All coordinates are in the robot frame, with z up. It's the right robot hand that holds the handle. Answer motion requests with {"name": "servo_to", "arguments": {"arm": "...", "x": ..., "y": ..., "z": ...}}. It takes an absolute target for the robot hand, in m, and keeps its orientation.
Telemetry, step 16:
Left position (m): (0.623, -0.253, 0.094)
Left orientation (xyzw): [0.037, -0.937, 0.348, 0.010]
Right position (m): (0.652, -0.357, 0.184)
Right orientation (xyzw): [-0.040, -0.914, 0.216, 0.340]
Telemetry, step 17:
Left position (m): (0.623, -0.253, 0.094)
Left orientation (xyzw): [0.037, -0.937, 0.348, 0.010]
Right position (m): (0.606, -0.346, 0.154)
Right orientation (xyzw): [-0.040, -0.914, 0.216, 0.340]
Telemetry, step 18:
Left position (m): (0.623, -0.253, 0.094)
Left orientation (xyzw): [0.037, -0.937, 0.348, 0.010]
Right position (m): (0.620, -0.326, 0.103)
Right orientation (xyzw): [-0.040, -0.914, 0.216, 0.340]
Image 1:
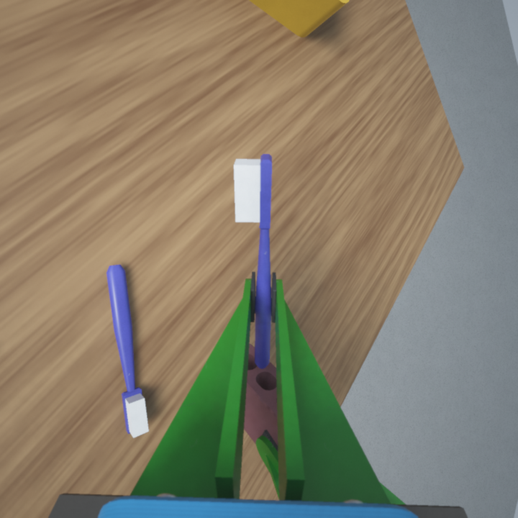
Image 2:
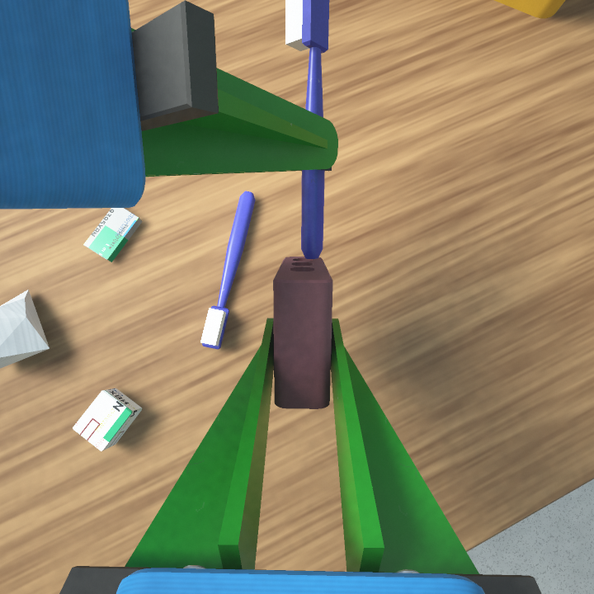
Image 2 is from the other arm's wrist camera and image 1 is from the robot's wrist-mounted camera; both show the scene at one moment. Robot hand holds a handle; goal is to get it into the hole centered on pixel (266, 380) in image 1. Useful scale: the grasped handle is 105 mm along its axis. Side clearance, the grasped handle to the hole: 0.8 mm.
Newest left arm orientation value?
[0.037, -0.937, 0.348, 0.010]
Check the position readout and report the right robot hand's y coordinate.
-0.326 m
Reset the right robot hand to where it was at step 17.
{"name": "servo_to", "arguments": {"arm": "right", "x": 0.606, "y": -0.346, "z": 0.154}}
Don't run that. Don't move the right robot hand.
{"name": "servo_to", "arguments": {"arm": "right", "x": 0.620, "y": -0.326, "z": 0.103}}
